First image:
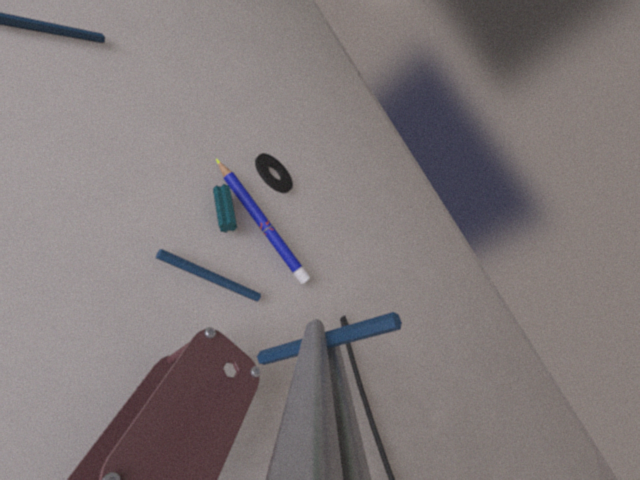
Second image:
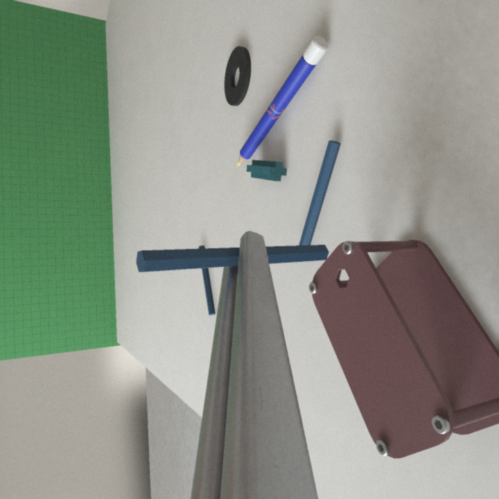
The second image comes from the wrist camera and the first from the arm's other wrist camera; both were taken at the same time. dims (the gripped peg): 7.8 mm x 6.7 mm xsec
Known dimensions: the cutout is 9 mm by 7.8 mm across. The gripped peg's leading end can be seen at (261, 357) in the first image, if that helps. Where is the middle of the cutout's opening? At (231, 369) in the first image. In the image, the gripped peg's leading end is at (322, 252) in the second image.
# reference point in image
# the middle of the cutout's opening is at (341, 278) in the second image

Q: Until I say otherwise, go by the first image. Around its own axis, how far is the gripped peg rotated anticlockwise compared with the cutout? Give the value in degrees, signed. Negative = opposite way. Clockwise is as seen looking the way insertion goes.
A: -2
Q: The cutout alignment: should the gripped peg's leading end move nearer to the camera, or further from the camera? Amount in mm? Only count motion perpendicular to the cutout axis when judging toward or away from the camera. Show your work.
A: The first image: tip at (261, 357), cutout at (231, 369)
The second image: tip at (322, 252), cutout at (341, 278)
Let g be the gap along the axis, d the offset away from the first image's camera, and s the offset downward in the first image
s ≈ 2.8 mm
In the first image it looks 16.0 mm out along the axis: 0.64 g + 0.77 d - 0.01 s = 16.0
In the second image it looks -11.8 mm across the axis (down is positive): -1.0 d - 0.04 s = -11.8
Solving: g = 11.0 mm, d = 11.7 mm
Answer: Nearer, 11.7 mm
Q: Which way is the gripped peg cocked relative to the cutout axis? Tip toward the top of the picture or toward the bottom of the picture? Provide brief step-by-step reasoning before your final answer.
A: Tip at (261, 357)
50 mm back along its center line: (335, 337)
If it were straight, that would be at (329, 319)
The difference has a component of 18.5 px toward the bottom of the picture
At about 2.21 px/mm, that's 18.5 / 2.21 = 8.4 mm
Its back end leans asin(8.4 / 50) = 10° that way, so its tip points toward the top of the picture
Answer: Up
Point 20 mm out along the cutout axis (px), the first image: (255, 355)
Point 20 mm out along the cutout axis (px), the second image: (305, 281)
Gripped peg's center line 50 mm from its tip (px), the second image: (226, 257)
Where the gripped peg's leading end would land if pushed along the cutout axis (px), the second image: (342, 252)
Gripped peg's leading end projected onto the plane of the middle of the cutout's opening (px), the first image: (249, 365)
